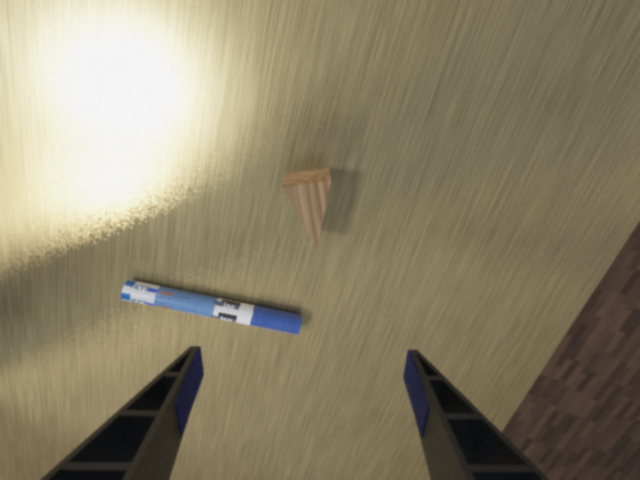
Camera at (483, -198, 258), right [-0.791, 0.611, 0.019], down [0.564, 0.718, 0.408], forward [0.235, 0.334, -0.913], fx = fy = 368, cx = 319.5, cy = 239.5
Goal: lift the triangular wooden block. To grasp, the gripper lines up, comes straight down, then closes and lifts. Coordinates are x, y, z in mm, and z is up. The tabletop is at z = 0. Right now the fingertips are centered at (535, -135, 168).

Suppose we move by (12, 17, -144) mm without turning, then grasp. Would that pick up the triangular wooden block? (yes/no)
yes
